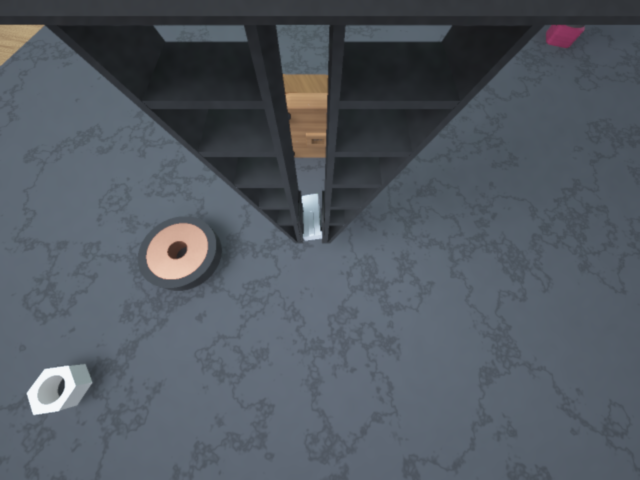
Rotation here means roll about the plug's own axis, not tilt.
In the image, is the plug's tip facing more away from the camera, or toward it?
Away
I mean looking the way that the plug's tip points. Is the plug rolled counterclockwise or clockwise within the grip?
Counterclockwise
